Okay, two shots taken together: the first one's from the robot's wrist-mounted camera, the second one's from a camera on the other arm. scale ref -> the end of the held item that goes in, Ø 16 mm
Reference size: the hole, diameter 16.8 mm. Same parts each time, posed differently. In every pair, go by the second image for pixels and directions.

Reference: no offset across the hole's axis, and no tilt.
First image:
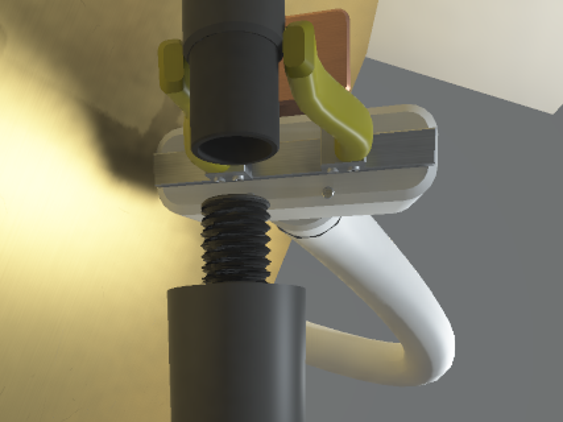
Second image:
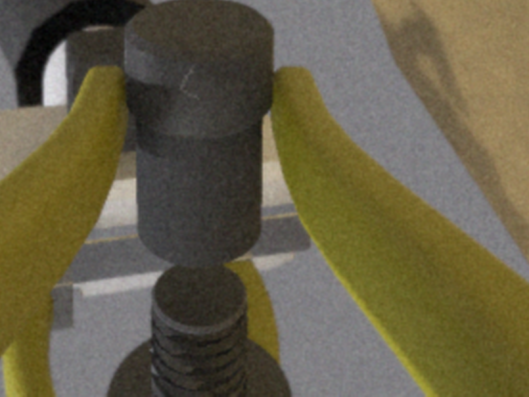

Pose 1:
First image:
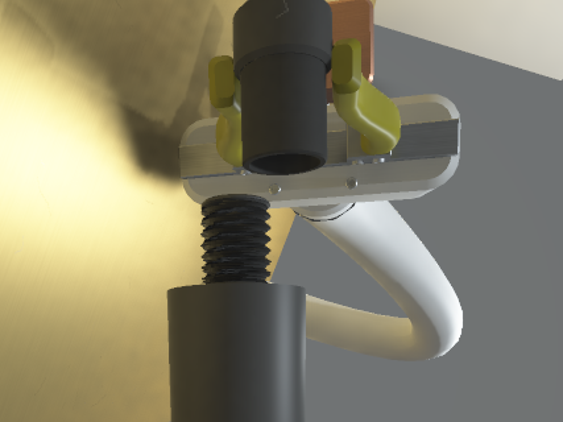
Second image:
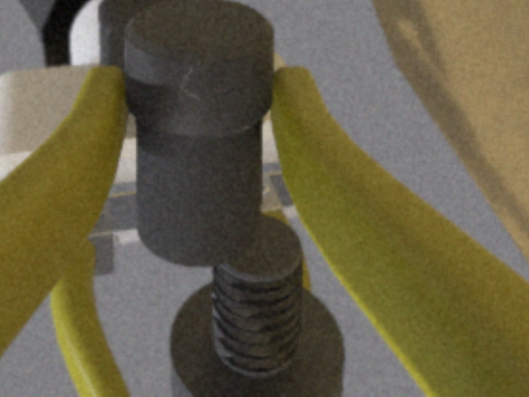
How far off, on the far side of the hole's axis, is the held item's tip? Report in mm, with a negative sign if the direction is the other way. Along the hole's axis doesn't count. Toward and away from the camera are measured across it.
9.6
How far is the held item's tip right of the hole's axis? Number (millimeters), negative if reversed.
9.7

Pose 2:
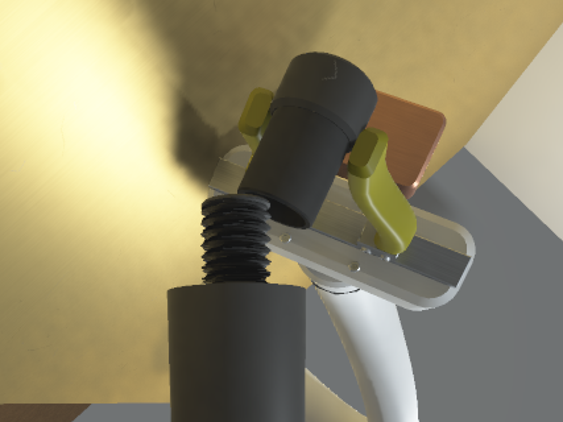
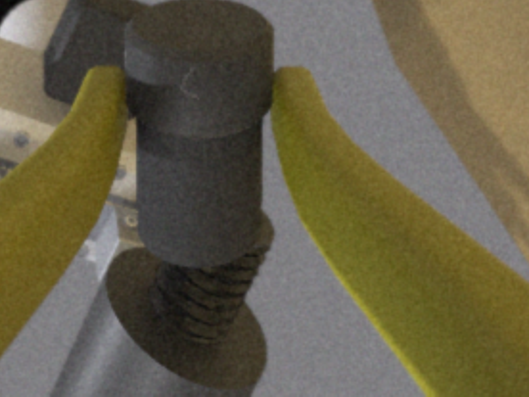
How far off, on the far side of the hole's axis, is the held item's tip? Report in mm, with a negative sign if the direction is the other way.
10.0
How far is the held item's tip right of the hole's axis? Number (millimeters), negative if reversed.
6.0

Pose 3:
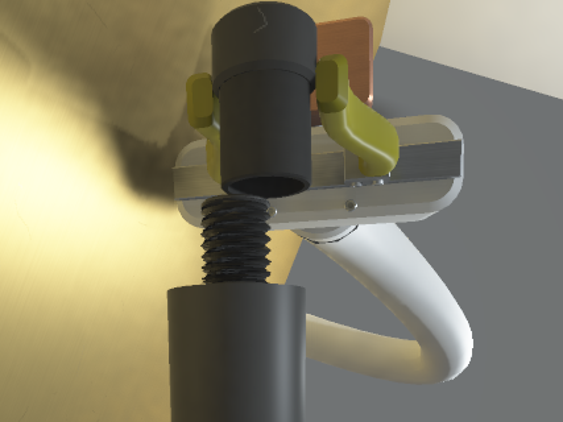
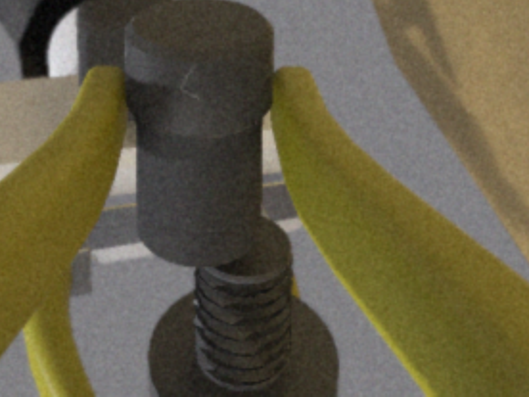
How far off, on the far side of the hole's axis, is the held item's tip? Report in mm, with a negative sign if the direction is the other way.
-0.4
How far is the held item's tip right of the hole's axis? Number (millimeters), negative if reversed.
7.1

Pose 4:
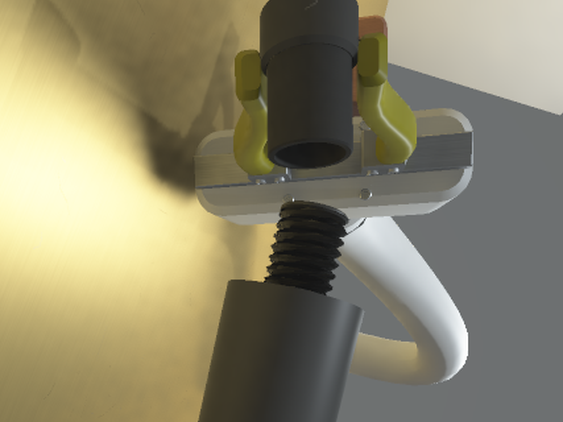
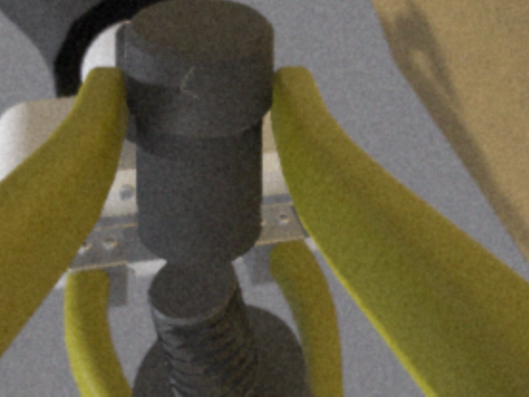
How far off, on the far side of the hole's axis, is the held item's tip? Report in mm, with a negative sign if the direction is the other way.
5.8
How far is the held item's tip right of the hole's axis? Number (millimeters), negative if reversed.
-1.3
